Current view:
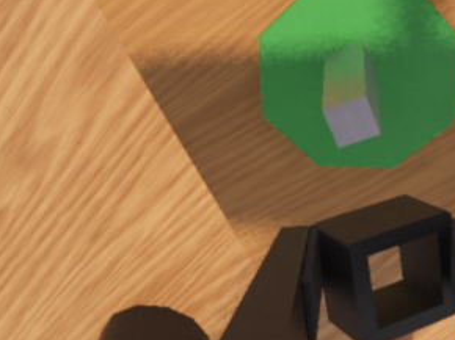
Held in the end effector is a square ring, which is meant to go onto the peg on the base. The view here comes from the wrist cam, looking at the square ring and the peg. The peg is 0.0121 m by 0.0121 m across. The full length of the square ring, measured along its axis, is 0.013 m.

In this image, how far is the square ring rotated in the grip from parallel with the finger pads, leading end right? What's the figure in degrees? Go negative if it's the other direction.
-30.4
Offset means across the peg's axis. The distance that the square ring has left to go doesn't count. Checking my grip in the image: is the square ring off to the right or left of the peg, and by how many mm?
Right, 3 mm
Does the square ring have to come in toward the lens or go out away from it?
out
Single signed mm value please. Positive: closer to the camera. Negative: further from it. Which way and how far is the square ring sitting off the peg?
9
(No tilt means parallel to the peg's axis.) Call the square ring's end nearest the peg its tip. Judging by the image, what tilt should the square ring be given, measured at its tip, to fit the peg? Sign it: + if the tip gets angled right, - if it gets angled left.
28.8°
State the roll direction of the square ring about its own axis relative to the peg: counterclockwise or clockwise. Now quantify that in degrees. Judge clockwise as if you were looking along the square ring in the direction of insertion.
16.8° clockwise
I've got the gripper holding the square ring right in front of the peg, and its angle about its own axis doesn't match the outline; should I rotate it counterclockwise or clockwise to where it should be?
Rotate it 16.8° counterclockwise.
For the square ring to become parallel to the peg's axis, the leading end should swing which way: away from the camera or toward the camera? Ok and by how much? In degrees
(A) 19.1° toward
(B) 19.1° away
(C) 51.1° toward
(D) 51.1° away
A
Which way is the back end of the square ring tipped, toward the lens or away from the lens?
Toward the lens
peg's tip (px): [351, 122]
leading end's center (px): [367, 257]
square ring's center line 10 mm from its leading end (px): [397, 275]
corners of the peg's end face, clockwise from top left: [321, 110], [365, 95], [380, 134], [338, 148]
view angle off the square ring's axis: 35.3°
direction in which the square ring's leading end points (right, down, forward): [-0.49, -0.30, 0.82]
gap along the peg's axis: 67 mm
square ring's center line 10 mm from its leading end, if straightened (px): [369, 295]
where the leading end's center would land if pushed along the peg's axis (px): [361, 90]
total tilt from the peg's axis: 34.1°
